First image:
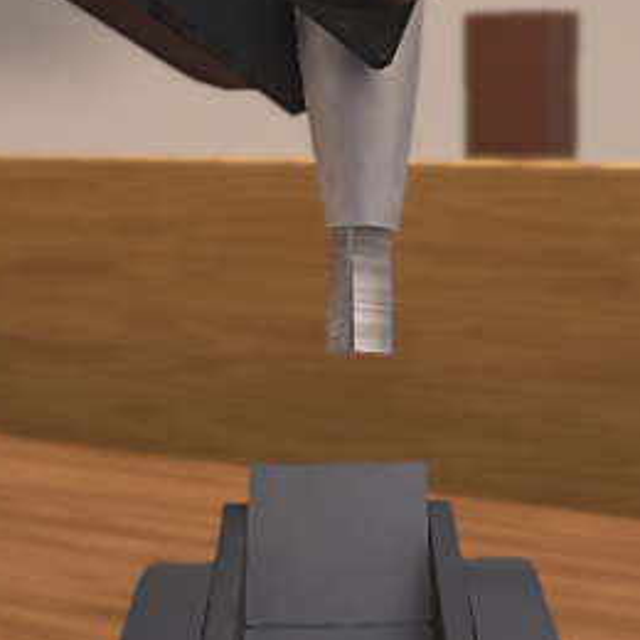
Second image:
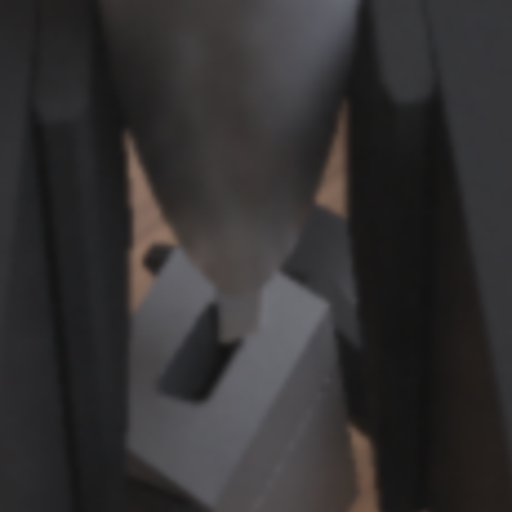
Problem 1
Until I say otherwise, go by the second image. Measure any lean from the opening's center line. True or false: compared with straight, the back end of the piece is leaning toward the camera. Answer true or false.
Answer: true
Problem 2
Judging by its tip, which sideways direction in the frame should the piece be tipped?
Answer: Right
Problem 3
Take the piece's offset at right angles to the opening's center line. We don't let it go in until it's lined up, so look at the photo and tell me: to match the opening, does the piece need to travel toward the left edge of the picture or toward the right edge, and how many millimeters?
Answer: Toward the left edge, 3.2 mm
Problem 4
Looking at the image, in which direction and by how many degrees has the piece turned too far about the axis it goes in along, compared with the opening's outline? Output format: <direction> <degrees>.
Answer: counterclockwise 31.6
